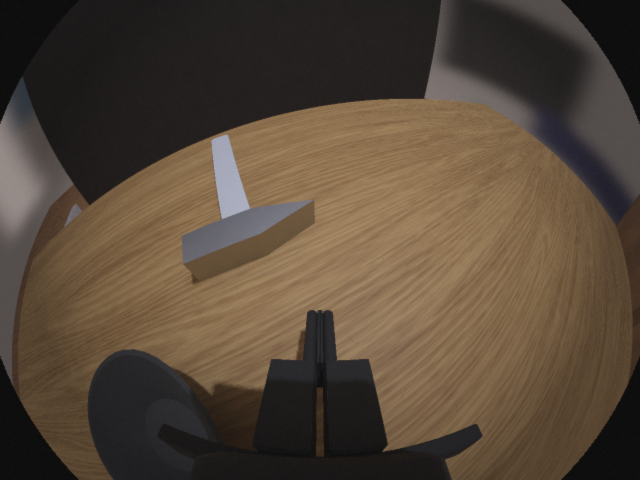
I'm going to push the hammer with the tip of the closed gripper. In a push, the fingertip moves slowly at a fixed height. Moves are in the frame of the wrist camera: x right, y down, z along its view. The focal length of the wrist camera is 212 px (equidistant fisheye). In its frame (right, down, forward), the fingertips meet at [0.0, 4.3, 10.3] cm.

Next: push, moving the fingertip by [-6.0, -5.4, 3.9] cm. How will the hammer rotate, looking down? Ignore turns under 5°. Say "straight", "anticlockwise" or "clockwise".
straight

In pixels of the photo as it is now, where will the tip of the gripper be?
[235, 224]
